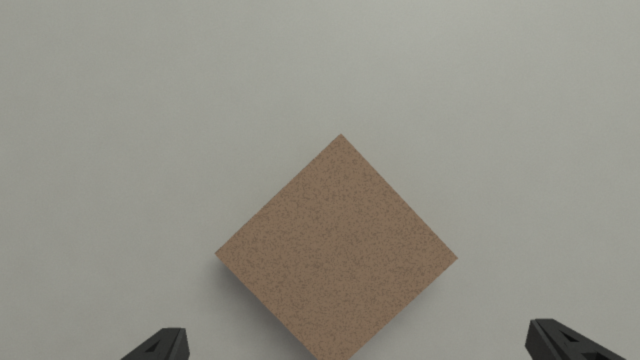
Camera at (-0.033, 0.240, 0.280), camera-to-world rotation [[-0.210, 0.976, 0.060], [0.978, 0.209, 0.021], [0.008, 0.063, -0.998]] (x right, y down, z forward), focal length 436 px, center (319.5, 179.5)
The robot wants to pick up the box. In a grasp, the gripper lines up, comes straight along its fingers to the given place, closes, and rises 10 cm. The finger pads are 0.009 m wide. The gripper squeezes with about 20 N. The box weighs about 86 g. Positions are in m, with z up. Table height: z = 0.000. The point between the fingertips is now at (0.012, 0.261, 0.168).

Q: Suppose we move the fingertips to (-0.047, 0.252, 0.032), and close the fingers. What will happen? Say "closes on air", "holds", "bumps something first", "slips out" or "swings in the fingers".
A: slips out

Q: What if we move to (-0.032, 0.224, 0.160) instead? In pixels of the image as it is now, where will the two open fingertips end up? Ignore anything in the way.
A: (94, 149) and (421, 142)

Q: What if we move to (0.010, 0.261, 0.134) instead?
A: (218, 293) and (480, 287)

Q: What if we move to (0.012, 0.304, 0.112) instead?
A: (337, 301) and (564, 296)
